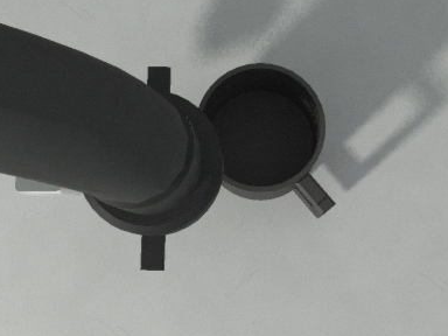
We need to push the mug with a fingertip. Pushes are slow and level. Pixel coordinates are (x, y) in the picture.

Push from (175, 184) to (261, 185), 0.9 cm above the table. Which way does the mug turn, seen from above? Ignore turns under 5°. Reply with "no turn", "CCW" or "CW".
CCW

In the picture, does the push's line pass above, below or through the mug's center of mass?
Below it

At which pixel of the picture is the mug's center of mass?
(265, 143)

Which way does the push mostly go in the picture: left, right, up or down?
right
